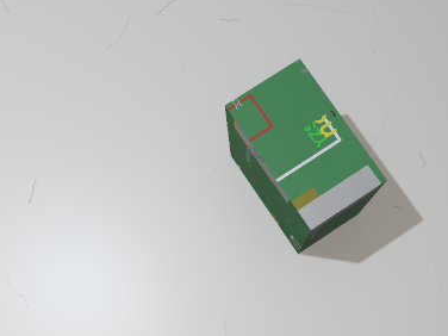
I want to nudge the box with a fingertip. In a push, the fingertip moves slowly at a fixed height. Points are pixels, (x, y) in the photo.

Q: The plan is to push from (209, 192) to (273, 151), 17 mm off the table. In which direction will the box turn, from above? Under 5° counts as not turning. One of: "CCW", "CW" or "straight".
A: CW
